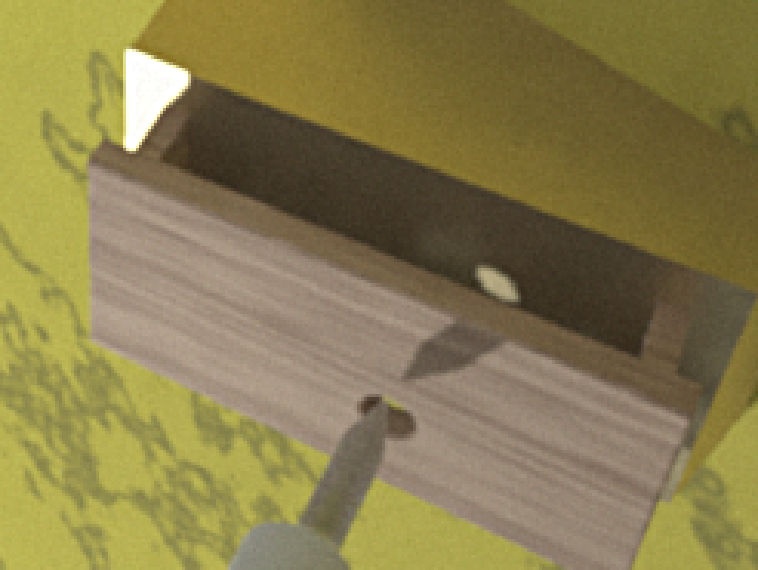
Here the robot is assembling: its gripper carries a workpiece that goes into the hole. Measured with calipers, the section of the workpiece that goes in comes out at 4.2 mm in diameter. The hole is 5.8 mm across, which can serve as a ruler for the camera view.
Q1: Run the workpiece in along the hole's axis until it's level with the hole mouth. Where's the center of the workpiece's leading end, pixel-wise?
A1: (392, 384)

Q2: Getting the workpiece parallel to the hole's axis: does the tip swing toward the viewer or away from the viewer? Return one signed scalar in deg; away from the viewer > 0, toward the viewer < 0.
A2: -10

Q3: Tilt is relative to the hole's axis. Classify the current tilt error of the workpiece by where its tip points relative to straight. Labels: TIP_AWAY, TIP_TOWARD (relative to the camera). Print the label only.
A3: TIP_AWAY

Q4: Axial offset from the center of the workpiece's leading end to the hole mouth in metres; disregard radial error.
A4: 0.0021 m

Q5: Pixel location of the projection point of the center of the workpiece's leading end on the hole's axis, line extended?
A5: (380, 436)

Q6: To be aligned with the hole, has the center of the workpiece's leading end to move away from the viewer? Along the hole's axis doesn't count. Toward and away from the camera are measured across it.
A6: Yes

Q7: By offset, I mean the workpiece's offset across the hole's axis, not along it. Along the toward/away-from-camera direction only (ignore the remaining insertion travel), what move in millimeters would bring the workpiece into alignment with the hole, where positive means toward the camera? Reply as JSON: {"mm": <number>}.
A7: {"mm": -5.6}

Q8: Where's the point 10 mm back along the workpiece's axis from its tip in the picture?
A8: (347, 477)

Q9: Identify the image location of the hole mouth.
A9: (387, 418)

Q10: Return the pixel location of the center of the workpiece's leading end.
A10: (385, 402)

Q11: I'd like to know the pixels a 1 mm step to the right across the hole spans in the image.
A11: 10.7
